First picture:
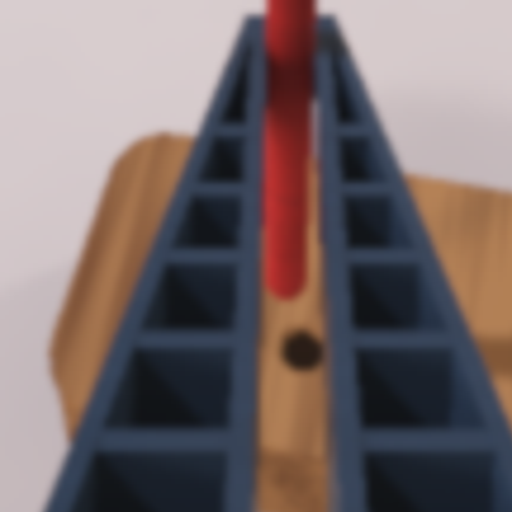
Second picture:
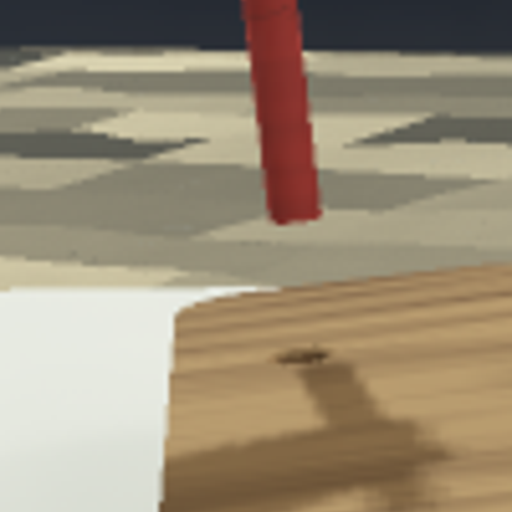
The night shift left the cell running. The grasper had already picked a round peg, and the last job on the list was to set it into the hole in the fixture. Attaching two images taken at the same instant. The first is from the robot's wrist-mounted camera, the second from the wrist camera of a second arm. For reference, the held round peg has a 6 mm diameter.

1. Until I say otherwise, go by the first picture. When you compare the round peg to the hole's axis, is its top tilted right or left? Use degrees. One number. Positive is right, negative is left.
0.5
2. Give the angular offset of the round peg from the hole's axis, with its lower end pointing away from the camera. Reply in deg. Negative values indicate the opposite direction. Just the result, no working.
0.2
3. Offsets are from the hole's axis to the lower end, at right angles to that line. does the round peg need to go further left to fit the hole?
no
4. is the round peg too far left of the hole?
yes
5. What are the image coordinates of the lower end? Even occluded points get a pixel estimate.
[286, 280]
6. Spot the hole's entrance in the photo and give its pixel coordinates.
[303, 347]
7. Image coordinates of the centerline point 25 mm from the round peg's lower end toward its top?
[288, 176]
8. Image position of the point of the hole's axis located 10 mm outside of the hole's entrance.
[303, 311]
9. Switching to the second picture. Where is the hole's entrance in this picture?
[301, 355]
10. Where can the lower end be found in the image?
[295, 218]
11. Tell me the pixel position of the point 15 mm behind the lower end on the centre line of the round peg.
[279, 87]
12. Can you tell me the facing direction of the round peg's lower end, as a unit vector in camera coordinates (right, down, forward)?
[0.08, 0.97, 0.25]
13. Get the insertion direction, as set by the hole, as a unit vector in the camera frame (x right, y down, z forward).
[0.08, 0.97, 0.24]
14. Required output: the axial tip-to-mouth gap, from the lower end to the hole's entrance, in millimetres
15.3
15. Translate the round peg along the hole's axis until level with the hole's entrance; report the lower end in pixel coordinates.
[310, 348]
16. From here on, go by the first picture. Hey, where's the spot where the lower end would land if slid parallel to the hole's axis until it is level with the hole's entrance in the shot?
[286, 337]
